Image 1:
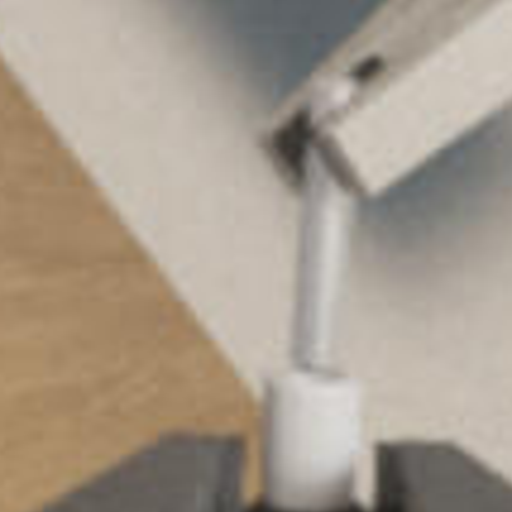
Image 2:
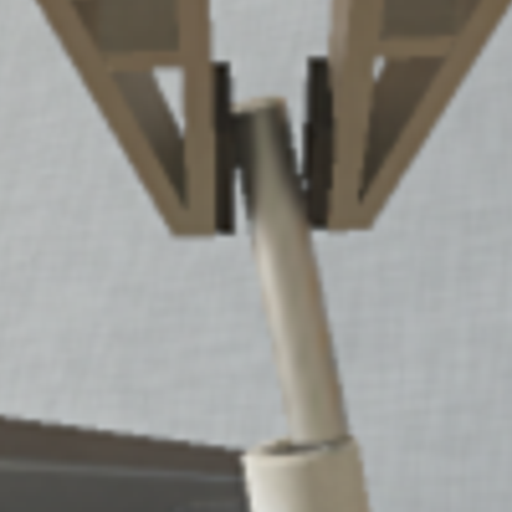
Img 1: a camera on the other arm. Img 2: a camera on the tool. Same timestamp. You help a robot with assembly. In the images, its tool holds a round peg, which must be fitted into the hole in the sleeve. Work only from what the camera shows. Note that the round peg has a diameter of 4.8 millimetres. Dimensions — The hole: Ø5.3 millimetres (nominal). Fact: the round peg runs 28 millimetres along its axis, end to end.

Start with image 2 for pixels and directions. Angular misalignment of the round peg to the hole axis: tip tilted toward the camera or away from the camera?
Away

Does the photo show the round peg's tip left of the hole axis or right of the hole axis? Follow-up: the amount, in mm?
Right, 2 mm

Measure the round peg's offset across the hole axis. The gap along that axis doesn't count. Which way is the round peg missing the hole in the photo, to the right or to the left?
It's missing it to the right.

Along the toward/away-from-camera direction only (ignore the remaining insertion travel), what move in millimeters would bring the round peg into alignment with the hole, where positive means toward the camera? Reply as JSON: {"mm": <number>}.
{"mm": -1}

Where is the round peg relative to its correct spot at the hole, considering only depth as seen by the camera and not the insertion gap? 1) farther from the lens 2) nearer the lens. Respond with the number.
2
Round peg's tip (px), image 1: (313, 367)
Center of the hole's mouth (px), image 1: (312, 375)
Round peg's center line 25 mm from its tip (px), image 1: (334, 108)
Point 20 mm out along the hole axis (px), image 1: (318, 165)
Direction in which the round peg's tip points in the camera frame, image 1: [-0.08, 0.98, 0.20]
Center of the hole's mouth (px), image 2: (300, 444)
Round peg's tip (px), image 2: (321, 441)
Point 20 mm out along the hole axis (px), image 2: (258, 198)
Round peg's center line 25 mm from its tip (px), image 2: (261, 132)
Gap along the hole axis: 0 mm
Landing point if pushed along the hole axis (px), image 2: (322, 444)
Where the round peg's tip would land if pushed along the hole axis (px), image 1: (313, 370)
